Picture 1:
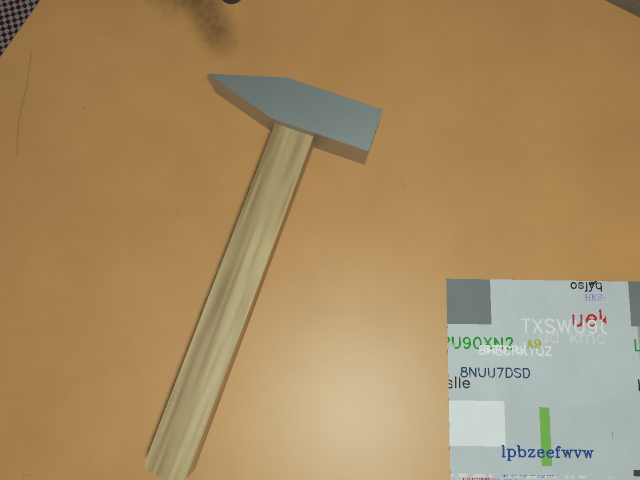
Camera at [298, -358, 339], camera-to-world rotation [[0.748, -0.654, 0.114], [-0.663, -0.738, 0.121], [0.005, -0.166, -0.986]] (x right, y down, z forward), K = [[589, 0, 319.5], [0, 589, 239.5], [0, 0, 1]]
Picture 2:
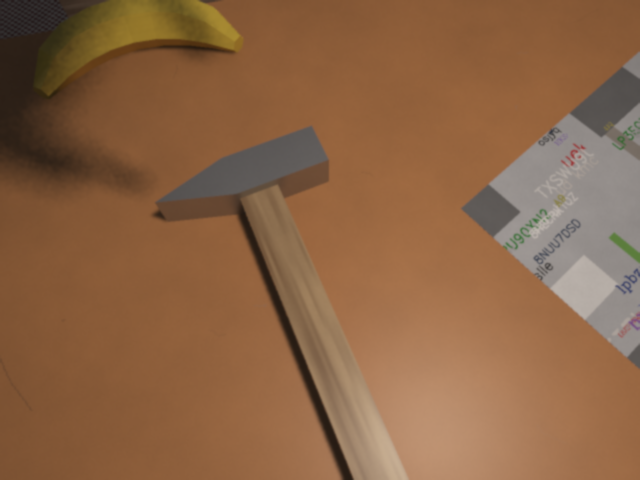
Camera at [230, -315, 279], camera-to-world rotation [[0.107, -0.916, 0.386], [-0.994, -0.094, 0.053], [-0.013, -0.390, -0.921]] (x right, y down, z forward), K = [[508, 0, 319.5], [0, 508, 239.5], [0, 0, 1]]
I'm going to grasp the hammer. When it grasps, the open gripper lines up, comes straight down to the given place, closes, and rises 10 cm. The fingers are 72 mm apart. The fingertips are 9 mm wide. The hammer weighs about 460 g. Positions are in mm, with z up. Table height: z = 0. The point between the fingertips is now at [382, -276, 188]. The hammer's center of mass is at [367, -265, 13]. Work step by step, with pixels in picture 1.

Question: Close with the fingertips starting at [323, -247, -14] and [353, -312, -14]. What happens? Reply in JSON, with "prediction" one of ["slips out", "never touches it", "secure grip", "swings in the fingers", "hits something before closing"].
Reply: Open fingertips: [228, 175] and [335, 221]
Their height above the table: -14 mm
Way in: a finger hits the table at [342, 211].
Answer: {"prediction": "hits something before closing"}
